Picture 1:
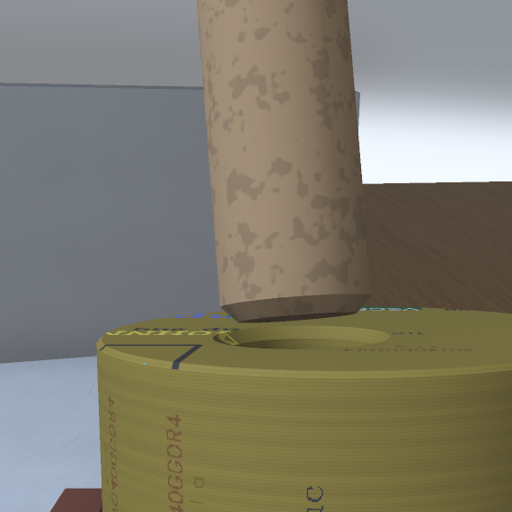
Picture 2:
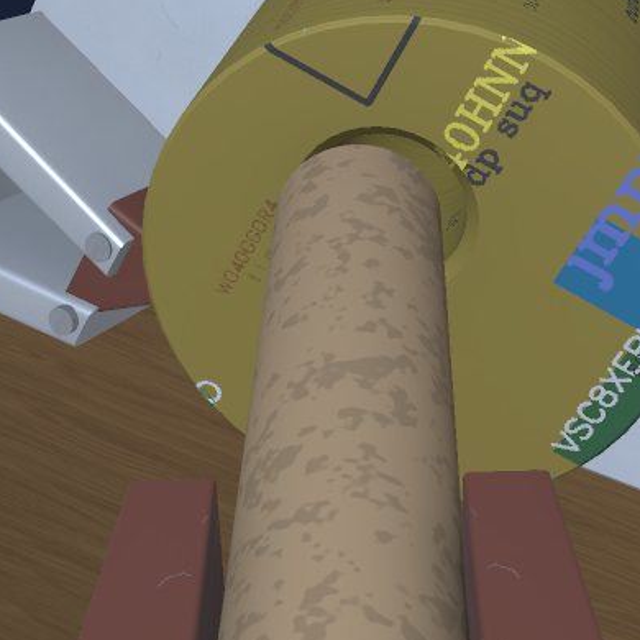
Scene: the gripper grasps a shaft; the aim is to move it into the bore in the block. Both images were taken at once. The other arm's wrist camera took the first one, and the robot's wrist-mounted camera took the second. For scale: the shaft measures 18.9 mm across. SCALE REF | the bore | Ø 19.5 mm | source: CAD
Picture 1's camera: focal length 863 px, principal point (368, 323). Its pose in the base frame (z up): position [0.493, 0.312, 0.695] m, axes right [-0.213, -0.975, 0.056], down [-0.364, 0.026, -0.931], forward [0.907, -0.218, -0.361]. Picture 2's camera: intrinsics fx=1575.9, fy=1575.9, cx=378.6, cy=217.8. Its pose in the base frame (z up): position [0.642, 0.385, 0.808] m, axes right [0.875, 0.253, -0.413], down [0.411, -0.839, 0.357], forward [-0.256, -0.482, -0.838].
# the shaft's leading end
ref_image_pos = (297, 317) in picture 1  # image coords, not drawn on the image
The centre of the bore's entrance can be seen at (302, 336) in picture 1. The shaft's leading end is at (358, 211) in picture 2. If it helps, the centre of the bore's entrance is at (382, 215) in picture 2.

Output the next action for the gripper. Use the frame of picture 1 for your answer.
Swing the shaft's rear end 4 degrees right and 9 degrees to the near side, pivoting on its tip. Shift the shaft 1 mm right and 3 mm to the far side. Then guide it straight in.
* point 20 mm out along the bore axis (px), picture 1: (300, 178)
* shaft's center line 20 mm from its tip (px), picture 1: (285, 159)
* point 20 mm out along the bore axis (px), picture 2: (350, 299)
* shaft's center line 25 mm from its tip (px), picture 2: (355, 323)
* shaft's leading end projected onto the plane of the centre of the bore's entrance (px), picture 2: (363, 201)
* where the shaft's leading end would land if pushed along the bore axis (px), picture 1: (298, 339)
